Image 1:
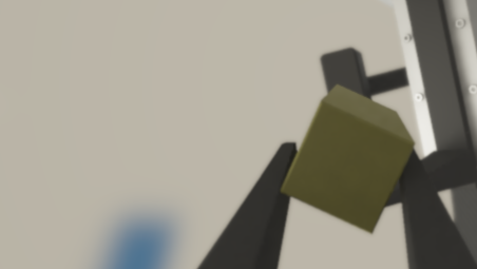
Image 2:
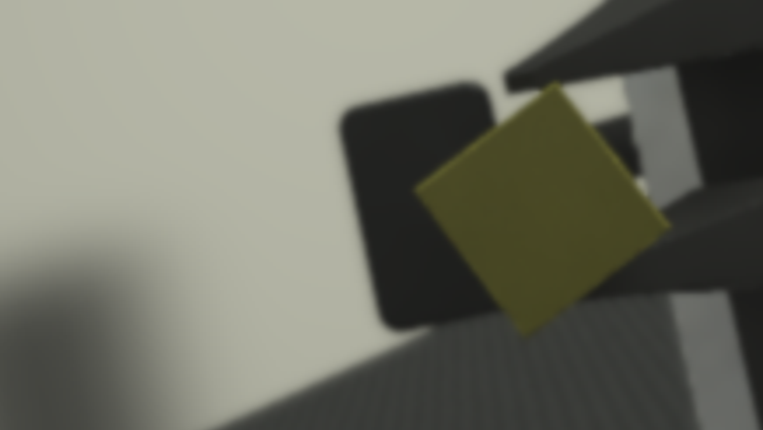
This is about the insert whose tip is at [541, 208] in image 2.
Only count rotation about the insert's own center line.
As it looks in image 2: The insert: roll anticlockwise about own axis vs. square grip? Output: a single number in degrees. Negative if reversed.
26
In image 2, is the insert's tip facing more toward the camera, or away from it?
Toward
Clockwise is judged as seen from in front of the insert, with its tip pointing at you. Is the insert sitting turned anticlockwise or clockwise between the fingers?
Anticlockwise
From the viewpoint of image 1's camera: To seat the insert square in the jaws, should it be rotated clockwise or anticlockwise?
Anticlockwise
